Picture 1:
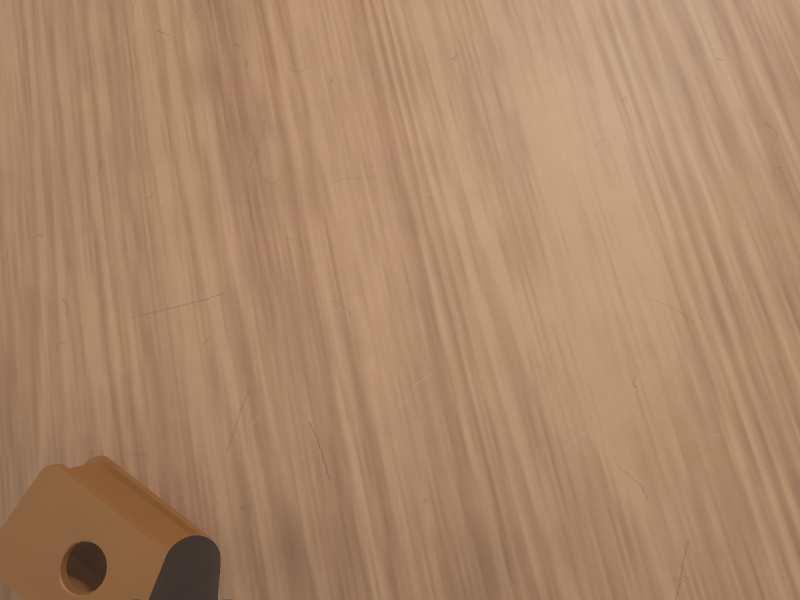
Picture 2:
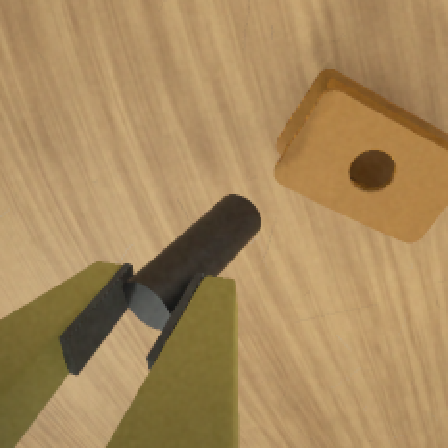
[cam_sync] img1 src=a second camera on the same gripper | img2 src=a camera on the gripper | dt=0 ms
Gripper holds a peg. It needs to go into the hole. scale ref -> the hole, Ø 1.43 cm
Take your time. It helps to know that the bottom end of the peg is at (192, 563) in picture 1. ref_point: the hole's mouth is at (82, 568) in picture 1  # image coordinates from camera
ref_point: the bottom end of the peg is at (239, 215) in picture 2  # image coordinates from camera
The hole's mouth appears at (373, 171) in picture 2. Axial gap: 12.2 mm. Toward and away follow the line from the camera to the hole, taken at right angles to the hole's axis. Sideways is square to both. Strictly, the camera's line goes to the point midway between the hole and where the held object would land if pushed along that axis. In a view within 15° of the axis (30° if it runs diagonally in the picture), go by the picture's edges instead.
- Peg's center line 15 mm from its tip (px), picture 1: (187, 585)
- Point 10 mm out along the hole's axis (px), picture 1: (55, 581)
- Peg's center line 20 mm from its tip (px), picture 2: (201, 252)
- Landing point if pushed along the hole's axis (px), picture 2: (243, 193)
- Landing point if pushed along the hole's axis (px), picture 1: (214, 549)

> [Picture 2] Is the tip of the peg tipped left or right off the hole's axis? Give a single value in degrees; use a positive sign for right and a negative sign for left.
23.9

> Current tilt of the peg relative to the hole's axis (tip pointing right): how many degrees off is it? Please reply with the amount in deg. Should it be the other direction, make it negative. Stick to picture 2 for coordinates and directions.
23.9

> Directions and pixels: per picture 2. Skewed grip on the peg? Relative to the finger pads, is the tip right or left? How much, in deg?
18.0° right

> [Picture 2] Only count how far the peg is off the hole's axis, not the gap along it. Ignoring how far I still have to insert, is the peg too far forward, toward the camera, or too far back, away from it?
It's too far back.

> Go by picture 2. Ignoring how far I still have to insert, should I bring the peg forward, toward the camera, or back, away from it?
I should bring it forward.
